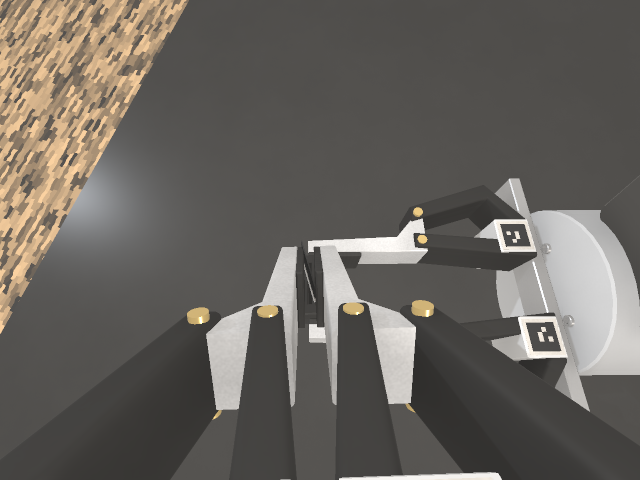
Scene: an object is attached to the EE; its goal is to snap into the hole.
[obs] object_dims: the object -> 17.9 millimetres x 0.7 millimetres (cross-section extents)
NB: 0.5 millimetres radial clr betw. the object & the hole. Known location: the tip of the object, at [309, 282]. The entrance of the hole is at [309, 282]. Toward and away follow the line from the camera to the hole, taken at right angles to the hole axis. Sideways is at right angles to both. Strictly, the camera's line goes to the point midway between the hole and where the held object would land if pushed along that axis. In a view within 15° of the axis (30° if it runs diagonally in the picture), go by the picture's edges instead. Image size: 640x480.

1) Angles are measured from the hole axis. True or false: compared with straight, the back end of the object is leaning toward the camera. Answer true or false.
true
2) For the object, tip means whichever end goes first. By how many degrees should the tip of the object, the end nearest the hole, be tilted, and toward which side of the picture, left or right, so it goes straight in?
4° to the right
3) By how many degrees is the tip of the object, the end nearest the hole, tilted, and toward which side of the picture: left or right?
4° to the left
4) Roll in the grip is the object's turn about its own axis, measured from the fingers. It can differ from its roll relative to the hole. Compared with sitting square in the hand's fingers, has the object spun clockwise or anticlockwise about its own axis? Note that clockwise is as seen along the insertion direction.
anticlockwise
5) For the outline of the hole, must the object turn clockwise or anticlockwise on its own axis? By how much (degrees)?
clockwise, 15°
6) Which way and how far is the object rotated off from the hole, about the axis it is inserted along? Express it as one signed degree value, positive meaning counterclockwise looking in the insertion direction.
+15°
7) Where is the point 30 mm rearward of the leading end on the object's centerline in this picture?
[308, 265]
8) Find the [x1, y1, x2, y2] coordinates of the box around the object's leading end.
[302, 263, 315, 302]
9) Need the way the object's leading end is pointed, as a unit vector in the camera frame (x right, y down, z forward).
[0.01, 0.32, 0.95]
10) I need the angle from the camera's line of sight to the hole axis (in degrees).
16°
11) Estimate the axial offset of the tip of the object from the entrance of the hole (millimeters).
2.3 mm
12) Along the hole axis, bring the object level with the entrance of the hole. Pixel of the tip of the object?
[309, 283]
